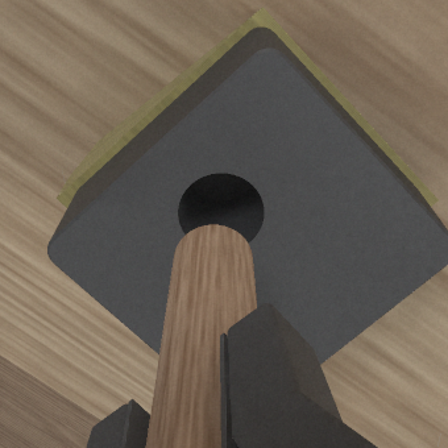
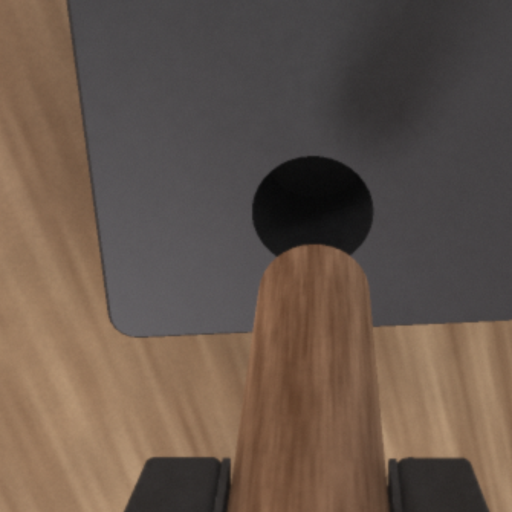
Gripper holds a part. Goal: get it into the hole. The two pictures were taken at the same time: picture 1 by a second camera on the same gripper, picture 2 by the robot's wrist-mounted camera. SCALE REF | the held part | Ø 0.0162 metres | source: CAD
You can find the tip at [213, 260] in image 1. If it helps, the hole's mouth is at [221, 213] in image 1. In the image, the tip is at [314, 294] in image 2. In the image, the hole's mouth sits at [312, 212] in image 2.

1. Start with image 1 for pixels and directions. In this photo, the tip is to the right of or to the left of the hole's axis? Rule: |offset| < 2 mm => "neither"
neither

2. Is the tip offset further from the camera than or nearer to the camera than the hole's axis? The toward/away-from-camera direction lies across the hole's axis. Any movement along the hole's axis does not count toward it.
Nearer

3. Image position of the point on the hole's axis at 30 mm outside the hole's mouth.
[221, 277]

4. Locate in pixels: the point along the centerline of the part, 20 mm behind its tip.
[211, 316]

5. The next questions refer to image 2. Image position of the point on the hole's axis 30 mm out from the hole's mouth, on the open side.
[310, 300]

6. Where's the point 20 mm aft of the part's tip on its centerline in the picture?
[312, 373]

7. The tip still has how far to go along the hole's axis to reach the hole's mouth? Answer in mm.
25 mm

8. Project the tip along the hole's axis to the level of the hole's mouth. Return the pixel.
[315, 222]

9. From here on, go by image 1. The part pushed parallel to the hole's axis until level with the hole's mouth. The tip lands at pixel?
[214, 209]

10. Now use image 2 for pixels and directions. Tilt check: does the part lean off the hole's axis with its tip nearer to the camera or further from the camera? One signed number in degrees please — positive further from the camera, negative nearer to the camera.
0
